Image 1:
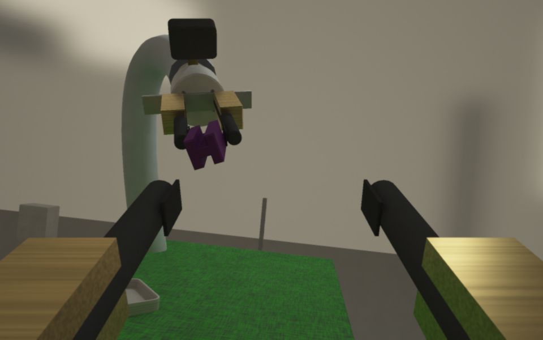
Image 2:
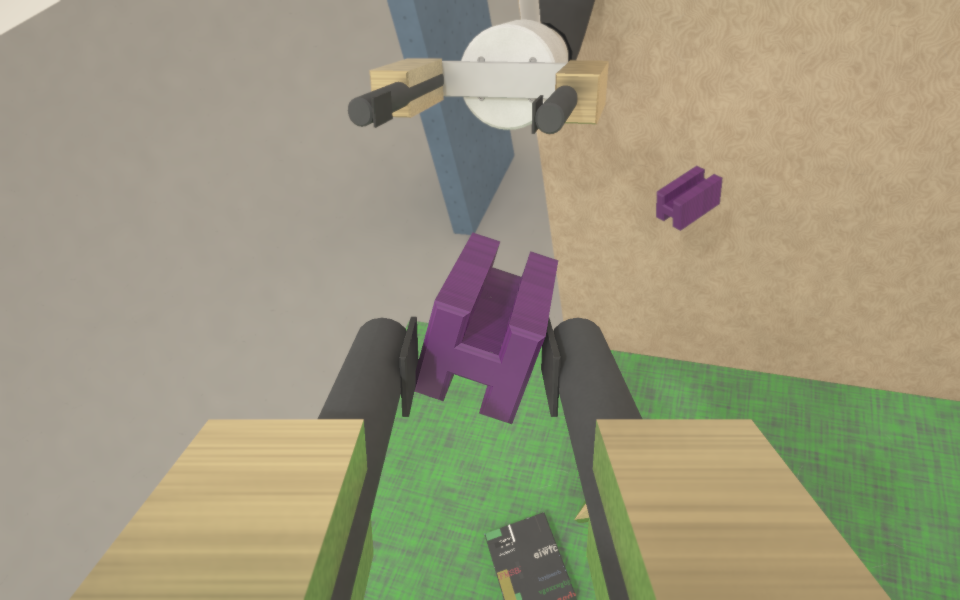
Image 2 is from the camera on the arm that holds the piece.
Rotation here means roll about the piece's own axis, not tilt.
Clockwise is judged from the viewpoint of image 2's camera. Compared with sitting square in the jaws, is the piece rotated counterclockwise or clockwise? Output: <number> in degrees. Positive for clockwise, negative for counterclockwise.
15

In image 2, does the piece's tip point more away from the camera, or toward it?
away

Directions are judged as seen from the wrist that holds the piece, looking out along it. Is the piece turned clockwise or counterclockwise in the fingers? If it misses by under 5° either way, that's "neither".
clockwise
